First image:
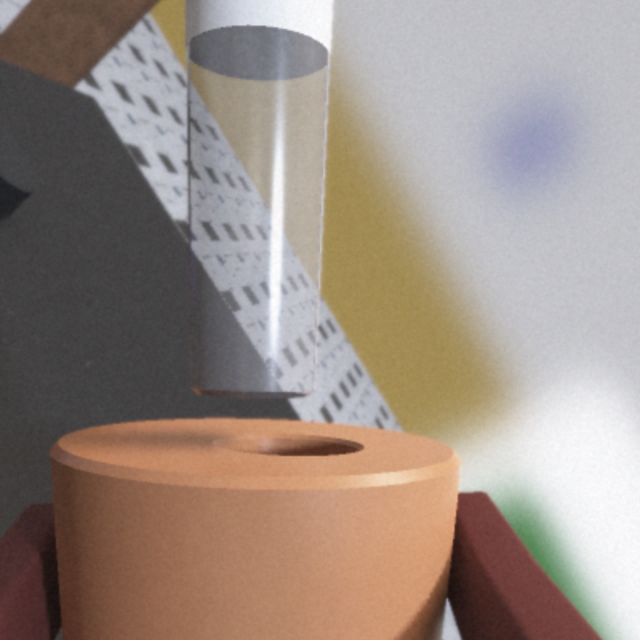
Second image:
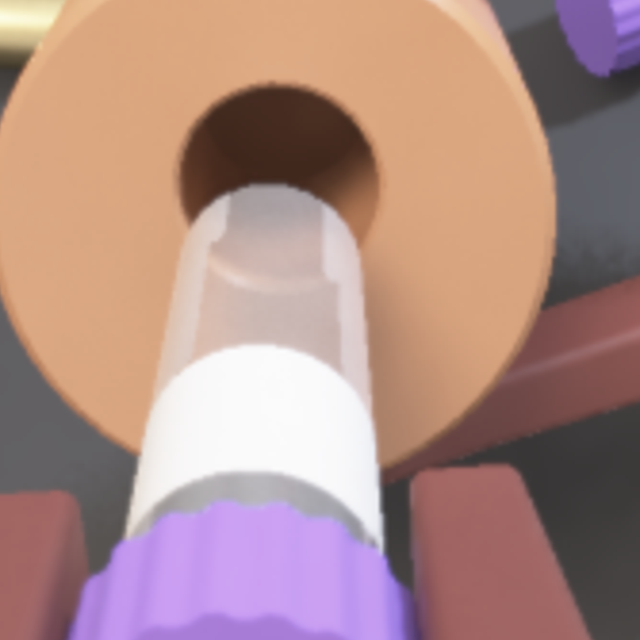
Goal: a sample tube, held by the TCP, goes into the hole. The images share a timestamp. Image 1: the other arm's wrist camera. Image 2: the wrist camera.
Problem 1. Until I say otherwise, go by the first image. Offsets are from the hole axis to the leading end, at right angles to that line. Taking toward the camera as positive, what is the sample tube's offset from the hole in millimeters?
-3 mm
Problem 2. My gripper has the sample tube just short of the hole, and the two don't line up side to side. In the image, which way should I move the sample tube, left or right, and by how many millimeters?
Right, 6 mm
